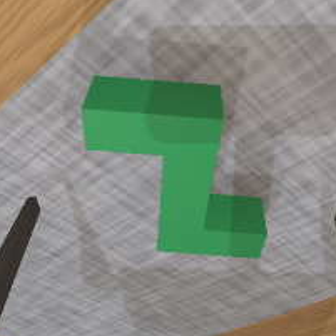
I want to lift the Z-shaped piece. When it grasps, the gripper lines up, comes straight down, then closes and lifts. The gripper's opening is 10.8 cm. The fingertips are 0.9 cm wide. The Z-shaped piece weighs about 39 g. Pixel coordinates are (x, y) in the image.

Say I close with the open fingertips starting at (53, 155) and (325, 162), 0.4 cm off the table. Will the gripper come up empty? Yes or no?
No
